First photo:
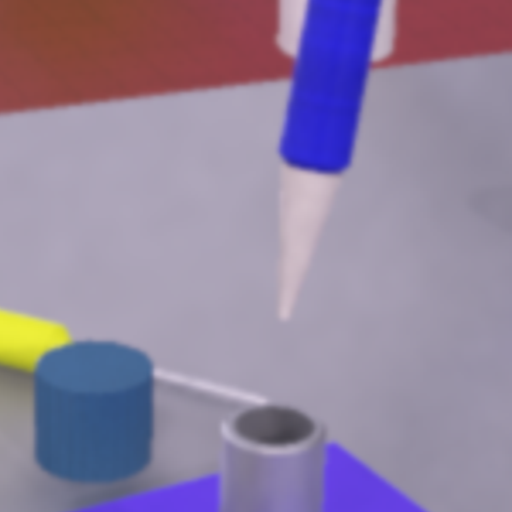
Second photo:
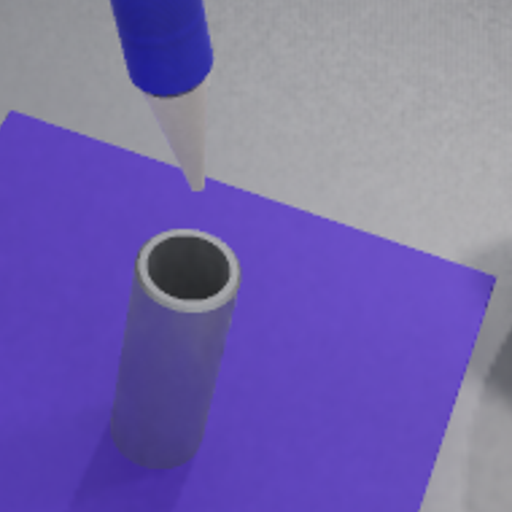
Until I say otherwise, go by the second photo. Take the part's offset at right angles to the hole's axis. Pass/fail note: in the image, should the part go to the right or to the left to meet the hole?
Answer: To the right
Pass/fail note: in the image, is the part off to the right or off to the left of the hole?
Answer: Off to the left
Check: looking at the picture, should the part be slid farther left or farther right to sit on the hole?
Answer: Farther right
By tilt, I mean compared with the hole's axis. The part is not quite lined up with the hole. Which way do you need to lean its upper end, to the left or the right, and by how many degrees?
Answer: To the right, 15°
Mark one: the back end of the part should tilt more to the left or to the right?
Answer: right
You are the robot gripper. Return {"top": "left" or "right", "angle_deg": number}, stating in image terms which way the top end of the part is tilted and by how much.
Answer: {"top": "left", "angle_deg": 15}
